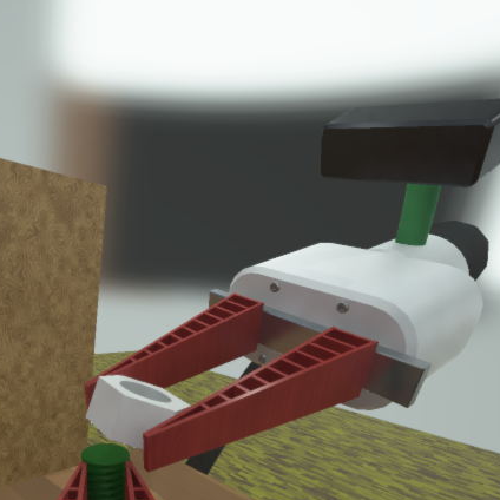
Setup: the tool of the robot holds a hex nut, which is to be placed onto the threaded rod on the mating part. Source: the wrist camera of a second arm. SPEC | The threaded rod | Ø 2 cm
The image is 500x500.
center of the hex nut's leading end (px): (130, 431)
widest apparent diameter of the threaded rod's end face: 46 px
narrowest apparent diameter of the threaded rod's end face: 20 px
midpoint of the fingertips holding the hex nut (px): (113, 425)
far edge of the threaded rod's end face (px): (106, 443)
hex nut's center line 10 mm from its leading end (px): (139, 408)
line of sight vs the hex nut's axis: 72 degrees
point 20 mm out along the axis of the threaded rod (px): (105, 404)
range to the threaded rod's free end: 15.9 cm
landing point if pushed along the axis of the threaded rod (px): (130, 452)
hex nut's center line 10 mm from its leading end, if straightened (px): (131, 407)
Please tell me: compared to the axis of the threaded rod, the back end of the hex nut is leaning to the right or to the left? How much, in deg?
18 degrees right
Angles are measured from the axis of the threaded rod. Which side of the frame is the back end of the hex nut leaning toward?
Right
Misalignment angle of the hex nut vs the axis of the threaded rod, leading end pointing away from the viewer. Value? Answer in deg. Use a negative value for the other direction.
-3
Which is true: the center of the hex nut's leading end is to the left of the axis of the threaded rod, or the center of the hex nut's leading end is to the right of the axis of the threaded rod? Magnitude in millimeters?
10 mm right
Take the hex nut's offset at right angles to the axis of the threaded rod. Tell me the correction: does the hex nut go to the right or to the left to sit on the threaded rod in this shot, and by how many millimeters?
To the left, 10 millimeters
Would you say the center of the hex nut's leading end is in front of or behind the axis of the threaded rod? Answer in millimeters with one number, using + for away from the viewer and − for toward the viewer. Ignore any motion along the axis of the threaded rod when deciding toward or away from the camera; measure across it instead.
0
